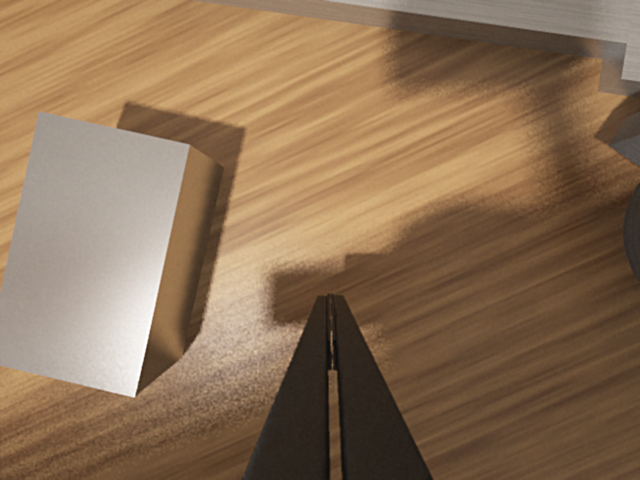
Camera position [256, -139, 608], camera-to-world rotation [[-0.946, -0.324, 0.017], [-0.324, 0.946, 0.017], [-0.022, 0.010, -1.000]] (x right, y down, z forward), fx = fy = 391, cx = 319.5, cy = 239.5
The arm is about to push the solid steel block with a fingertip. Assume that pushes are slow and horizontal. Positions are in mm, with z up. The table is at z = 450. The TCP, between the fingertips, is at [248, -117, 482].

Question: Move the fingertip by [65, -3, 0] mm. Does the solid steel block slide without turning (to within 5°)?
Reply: No.
